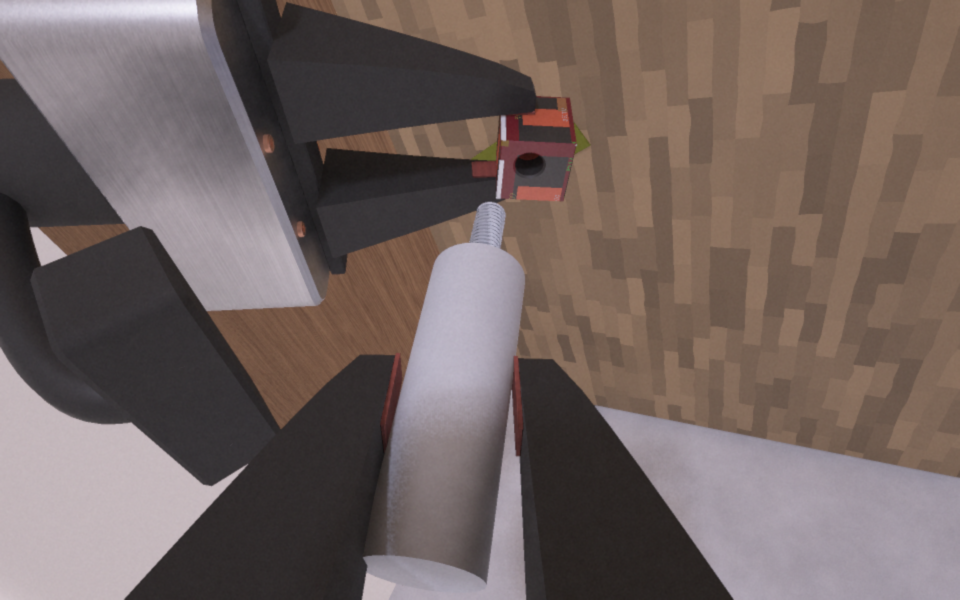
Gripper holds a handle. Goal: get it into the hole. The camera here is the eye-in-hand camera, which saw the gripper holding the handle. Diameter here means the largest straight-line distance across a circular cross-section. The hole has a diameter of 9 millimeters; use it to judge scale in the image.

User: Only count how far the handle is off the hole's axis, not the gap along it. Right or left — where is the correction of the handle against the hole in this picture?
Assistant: Right
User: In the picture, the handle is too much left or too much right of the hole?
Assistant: Too much left
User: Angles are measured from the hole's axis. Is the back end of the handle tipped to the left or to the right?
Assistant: left
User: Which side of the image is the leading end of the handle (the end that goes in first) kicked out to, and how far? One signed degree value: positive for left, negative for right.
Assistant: -7°
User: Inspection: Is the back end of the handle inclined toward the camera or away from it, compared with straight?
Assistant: The back end is inclined 4° toward the camera.
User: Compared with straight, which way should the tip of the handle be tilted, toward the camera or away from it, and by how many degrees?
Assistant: Toward the camera, 4°
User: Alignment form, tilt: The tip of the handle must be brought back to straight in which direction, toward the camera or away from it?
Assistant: The tip must be brought back 4° toward the camera.
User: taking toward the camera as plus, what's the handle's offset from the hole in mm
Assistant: +8.5 mm
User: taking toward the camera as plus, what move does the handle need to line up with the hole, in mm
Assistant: -8.5 mm
